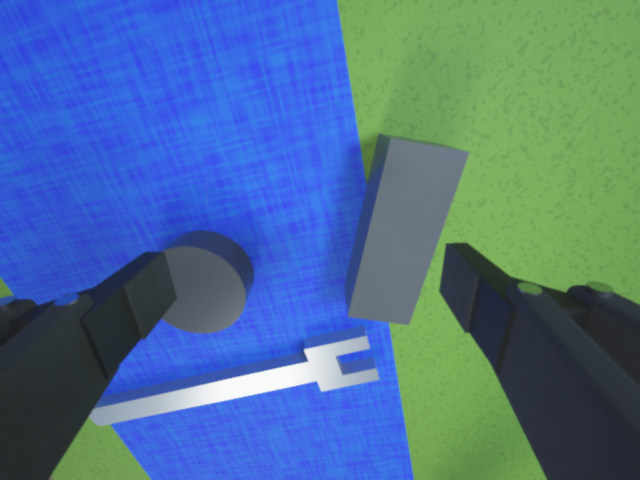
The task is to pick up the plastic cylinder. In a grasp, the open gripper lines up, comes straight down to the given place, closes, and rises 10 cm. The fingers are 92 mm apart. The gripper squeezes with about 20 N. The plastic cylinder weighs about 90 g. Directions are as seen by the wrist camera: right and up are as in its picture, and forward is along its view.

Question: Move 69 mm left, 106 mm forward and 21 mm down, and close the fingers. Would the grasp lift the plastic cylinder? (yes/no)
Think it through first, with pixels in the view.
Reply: Open fingertips: (147, 288) and (279, 284)
Their height above the table: 19 mm
Way in: clear.
The fingers overlap it by 9 mm from their tips.
Width at the pads: 68 mm
Once gripped, the pads press on it head-on.
Weight: about 90 g
Center of mass: (201, 282), 1 mm horizontally from the middle of where it's gripped
The pads can hold that.
Answer: yes

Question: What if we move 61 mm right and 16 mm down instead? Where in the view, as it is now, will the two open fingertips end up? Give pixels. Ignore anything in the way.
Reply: (347, 320) and (622, 314)

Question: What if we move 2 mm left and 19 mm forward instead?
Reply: (188, 269) and (417, 263)

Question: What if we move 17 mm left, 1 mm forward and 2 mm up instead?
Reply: (123, 267) and (389, 260)
